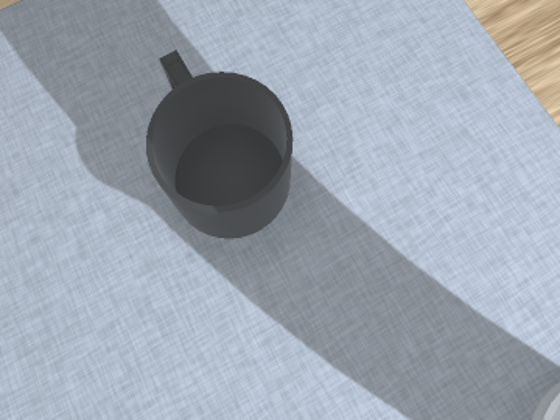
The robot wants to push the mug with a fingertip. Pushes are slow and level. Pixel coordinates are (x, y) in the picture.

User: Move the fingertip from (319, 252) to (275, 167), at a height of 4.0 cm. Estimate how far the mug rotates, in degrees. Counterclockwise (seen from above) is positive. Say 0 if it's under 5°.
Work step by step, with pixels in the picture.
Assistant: In the picture, it goes mostly up.
The center of mass is at (222, 155).
The push's line passes right of the center of mass.
Pushing up, right of the center of mass, turns it counterclockwise.
Answer: 19
